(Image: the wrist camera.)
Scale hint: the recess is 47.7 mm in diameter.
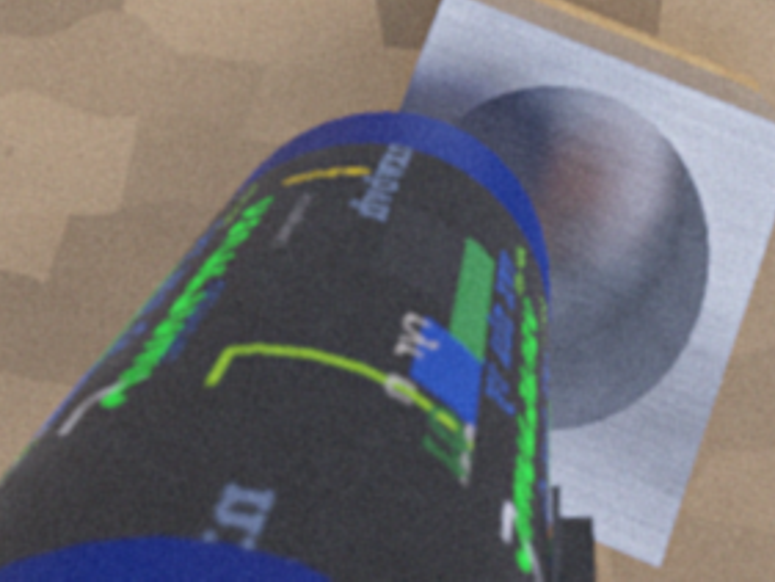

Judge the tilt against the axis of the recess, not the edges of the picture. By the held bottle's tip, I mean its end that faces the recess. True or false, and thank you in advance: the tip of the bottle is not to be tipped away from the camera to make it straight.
False
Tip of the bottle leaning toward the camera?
Yes
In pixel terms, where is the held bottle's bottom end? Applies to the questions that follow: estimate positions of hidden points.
[382, 277]
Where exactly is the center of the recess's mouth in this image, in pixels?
[551, 252]
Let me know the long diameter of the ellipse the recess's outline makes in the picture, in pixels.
345 px
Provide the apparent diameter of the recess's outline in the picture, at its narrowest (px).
318 px
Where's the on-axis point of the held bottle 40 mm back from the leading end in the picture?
[300, 507]
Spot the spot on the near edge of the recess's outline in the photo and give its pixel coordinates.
[586, 89]
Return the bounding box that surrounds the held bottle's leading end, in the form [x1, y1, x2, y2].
[227, 120, 535, 437]
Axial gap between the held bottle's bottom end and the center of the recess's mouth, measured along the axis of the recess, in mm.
7.9 mm
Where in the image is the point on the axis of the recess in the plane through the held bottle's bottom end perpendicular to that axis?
[550, 275]
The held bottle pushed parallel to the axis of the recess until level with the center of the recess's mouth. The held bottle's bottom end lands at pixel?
[392, 254]
